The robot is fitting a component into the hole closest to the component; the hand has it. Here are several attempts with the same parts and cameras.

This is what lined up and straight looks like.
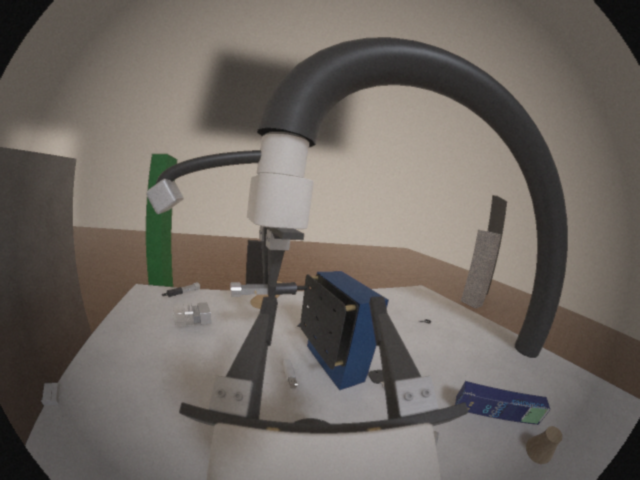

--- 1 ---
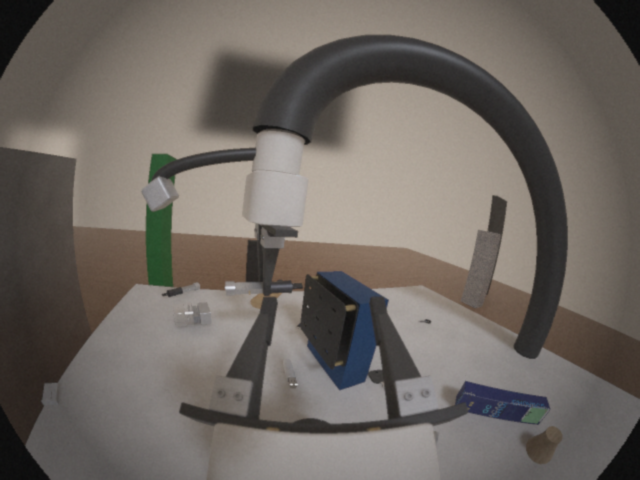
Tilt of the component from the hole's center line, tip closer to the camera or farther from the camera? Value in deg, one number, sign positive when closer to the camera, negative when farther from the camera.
+5
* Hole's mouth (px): (309, 287)
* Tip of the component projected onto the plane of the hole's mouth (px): (310, 285)
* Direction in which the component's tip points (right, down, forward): [0.92, 0.01, 0.39]

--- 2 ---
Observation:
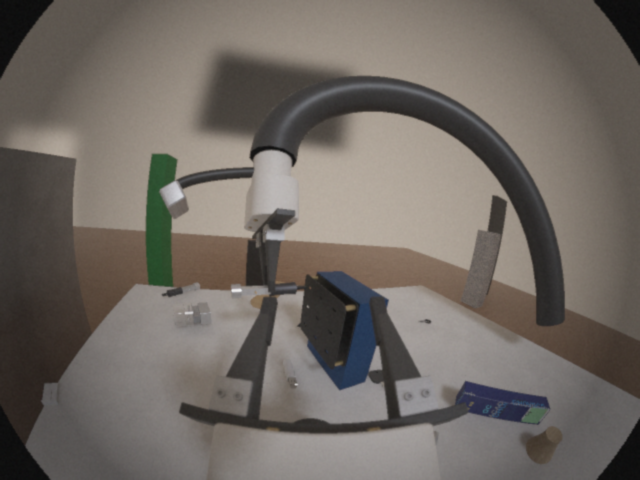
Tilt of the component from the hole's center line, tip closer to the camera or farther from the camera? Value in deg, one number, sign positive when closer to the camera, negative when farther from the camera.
+1
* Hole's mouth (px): (309, 287)
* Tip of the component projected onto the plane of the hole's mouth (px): (308, 287)
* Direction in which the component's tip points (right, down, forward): [0.89, 0.01, 0.46]
